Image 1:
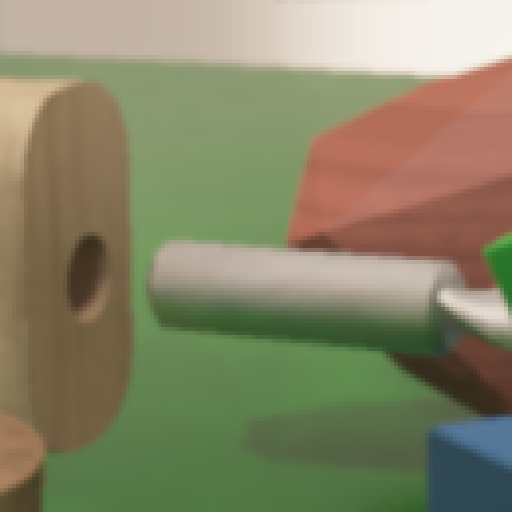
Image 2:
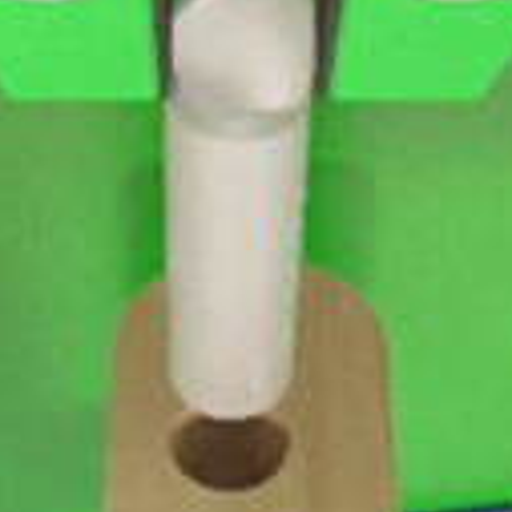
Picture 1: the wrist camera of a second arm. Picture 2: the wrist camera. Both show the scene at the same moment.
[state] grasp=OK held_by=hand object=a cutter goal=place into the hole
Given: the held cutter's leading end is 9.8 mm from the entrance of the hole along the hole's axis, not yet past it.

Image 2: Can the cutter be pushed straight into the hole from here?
Yes. It's lined up and straight, so push it straight in.
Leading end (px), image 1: [162, 284]
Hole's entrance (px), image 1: [89, 277]
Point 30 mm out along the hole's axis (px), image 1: [328, 298]
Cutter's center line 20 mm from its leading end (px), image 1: [325, 299]
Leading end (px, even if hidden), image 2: [230, 374]
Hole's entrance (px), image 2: [229, 441]
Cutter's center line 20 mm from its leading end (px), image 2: [234, 215]
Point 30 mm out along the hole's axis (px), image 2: [232, 213]
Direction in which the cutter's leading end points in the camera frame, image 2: [-0.01, 0.60, 0.80]
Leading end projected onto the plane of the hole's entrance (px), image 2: [229, 441]
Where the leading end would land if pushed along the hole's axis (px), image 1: [89, 278]
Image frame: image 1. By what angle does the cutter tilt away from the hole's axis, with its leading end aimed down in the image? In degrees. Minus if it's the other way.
0
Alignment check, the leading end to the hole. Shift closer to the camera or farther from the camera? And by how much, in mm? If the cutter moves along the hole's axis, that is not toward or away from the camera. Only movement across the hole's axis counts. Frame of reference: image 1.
0 mm
